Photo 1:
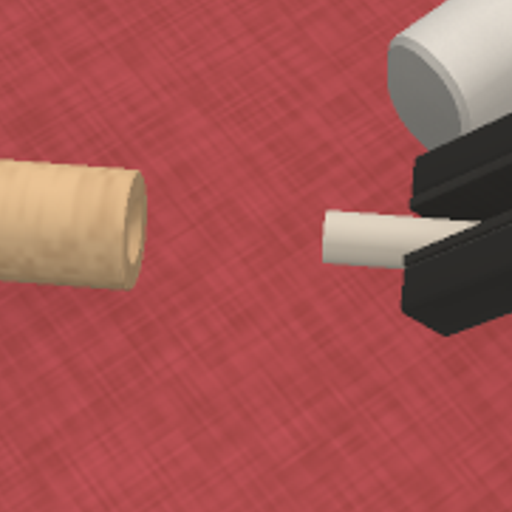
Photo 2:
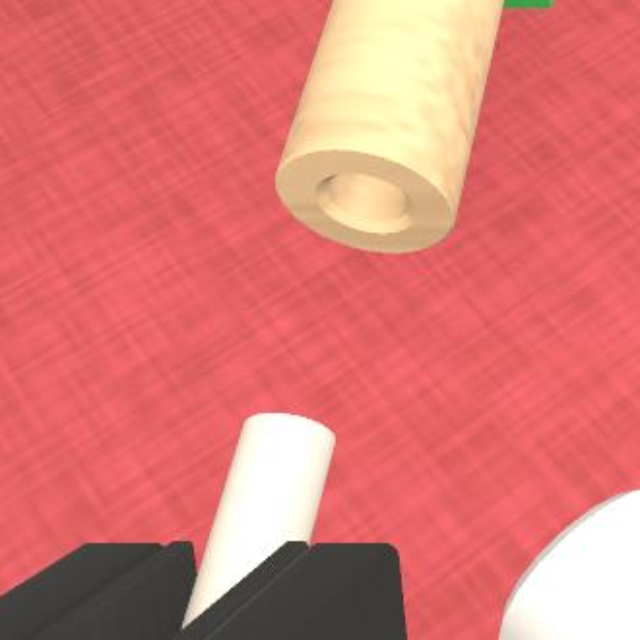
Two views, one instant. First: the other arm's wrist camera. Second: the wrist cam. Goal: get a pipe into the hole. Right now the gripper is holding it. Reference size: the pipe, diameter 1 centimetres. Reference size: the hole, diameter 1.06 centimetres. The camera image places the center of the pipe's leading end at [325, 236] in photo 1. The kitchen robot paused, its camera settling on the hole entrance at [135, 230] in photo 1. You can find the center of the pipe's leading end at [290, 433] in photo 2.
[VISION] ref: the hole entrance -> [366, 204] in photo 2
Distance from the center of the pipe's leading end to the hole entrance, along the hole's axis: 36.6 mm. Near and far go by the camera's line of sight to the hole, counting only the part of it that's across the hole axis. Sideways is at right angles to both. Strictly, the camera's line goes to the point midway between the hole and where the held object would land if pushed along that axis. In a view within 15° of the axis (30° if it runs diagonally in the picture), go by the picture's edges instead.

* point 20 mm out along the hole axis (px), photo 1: [239, 238]
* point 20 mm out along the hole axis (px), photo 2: [332, 328]
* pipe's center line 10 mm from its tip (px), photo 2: [268, 511]
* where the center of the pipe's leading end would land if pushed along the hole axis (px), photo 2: [358, 189]
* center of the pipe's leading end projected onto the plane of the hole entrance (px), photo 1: [133, 221]

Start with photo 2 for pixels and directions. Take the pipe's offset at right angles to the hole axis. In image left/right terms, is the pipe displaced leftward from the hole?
Yes

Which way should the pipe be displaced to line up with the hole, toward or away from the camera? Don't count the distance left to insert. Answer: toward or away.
away
